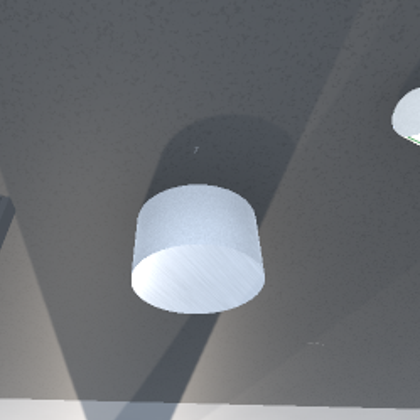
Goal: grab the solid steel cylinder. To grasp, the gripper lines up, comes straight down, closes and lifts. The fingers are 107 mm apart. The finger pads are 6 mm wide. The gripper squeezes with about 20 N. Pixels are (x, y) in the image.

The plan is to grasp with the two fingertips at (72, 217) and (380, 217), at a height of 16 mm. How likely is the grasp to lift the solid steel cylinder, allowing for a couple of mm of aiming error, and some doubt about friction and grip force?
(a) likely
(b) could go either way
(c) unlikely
c
